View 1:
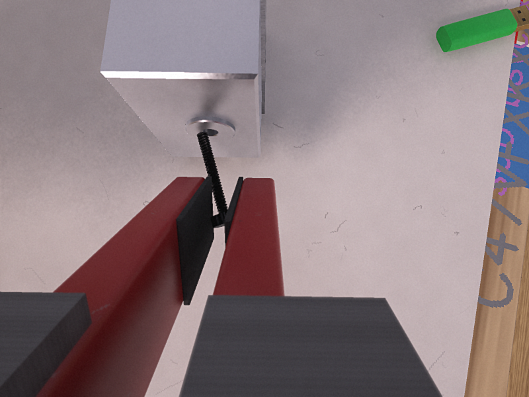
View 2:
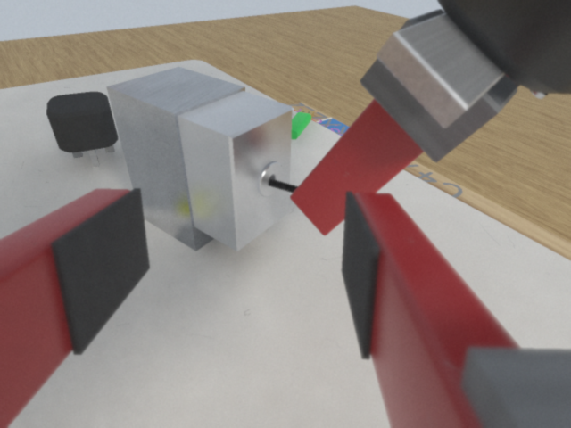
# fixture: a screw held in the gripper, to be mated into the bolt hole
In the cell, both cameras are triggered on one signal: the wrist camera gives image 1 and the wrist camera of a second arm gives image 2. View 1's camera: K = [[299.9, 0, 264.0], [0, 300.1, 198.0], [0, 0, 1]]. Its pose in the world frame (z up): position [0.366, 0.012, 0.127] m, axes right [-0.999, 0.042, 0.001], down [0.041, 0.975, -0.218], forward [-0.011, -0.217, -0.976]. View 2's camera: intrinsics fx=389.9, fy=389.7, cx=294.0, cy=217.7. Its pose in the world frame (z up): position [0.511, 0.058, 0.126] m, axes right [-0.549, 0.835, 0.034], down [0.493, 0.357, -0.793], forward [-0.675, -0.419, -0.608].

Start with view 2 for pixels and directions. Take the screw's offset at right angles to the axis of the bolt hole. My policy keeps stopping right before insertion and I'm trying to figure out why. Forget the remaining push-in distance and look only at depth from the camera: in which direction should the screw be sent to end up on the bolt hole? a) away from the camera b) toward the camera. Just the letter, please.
a

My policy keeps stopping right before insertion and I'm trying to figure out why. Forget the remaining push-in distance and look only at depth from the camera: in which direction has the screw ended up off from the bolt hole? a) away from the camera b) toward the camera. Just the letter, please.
b

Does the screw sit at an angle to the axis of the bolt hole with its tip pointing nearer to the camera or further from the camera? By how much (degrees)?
16.1° nearer

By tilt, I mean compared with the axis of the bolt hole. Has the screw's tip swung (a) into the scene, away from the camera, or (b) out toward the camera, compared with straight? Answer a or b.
b

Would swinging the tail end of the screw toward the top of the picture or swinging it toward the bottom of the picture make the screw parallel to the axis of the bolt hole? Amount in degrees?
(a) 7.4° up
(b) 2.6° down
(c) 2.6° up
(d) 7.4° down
d

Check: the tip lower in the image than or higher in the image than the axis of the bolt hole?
lower
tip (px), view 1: x=202, y=133
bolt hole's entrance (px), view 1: x=210, y=132
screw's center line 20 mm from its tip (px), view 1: x=216, y=187
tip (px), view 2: x=269, y=182
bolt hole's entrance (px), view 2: x=272, y=180
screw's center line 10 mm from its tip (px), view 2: x=289, y=187
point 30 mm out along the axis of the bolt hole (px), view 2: x=325, y=203
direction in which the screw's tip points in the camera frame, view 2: [-0.94, -0.29, 0.20]
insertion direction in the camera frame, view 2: [-0.80, -0.39, 0.46]
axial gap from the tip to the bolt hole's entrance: 0.7 mm
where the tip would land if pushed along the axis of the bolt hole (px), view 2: x=268, y=181
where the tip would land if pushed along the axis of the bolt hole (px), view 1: x=202, y=131
